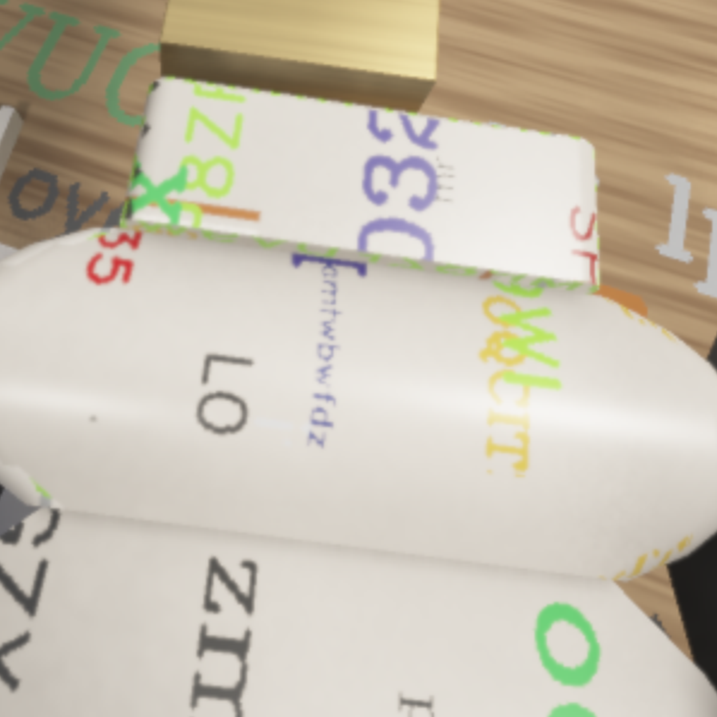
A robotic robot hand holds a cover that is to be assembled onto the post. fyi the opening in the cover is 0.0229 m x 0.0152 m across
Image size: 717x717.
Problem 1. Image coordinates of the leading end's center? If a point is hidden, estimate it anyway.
(352, 157)

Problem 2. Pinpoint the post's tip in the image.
(290, 91)

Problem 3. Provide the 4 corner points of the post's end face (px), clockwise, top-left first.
(158, 41), (437, 80), (404, 134), (162, 101)

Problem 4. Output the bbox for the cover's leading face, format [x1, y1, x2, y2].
[148, 73, 601, 221]

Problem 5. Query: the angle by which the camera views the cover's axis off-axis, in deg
73 degrees

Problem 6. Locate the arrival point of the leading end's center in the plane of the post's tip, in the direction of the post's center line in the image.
(357, 97)

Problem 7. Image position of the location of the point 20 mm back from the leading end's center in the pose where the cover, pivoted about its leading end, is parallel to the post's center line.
(327, 453)

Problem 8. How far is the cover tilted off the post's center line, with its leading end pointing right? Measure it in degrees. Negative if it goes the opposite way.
0

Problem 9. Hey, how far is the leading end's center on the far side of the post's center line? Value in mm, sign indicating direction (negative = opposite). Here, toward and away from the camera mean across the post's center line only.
-0.3

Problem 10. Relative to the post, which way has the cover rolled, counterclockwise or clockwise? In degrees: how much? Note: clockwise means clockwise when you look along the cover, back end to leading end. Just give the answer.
0 degrees

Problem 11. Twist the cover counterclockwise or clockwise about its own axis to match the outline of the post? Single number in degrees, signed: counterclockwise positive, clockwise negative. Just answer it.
0

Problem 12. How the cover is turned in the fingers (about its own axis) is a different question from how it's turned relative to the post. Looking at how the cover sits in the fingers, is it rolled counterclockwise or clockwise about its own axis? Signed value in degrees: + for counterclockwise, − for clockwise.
0
